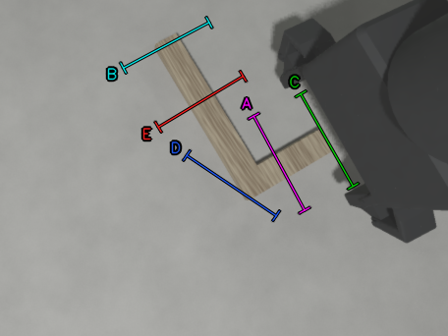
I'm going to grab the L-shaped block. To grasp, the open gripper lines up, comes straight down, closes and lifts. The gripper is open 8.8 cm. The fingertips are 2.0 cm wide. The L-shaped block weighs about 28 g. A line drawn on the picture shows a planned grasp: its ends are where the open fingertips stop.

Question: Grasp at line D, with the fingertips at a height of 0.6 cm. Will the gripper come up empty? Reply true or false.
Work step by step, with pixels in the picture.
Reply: Open fingertips: (186, 155) and (276, 215)
Way in: clear.
The fingers overlap it by 0.4 cm from their tips.
They meet a corner or a slope.
That's too steep for friction to hold.
Answer: true
